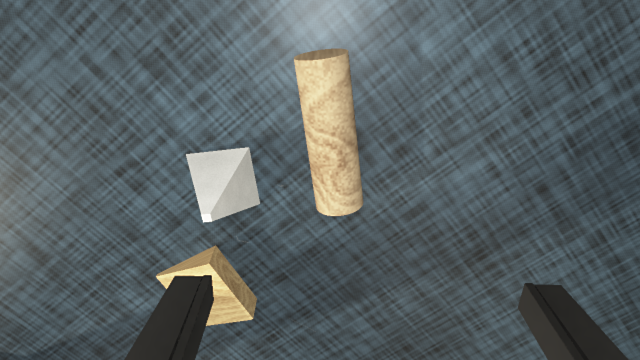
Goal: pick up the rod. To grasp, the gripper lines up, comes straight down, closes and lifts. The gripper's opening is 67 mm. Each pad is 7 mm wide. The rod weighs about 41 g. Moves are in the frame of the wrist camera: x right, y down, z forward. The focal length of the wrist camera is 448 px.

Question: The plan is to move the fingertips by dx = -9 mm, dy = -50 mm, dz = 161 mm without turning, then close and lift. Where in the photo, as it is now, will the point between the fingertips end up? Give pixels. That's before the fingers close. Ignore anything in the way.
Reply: (322, 135)

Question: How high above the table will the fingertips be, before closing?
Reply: 25 mm

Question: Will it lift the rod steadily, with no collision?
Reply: No

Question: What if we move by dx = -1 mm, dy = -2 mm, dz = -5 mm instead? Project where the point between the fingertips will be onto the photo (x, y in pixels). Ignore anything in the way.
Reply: (366, 288)
